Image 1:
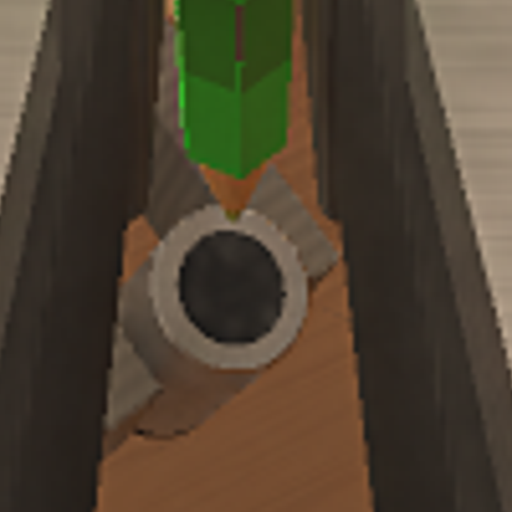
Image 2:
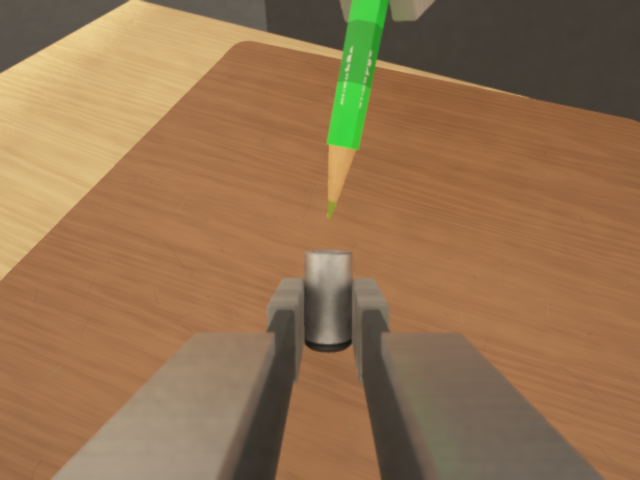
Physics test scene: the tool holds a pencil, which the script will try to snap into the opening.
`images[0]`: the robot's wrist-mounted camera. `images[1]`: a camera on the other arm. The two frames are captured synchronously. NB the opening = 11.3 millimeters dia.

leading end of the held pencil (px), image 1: (233, 217)
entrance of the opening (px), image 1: (231, 287)
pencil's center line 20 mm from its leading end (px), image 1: (233, 137)
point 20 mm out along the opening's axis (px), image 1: (289, 230)
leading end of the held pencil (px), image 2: (329, 218)
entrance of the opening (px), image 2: (328, 251)
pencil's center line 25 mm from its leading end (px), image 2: (343, 140)
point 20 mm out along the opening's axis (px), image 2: (328, 192)
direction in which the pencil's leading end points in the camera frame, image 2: [-0.18, 0.95, 0.27]
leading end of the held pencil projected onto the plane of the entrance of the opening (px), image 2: (329, 252)
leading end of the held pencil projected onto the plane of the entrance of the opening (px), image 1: (203, 250)
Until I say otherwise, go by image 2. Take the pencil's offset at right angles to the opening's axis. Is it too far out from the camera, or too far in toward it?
Too far in toward the camera, 5 mm.
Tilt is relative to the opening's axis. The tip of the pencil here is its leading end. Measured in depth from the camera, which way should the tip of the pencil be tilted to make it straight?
Toward the camera
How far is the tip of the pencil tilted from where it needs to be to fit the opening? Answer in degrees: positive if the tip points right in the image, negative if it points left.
-10°
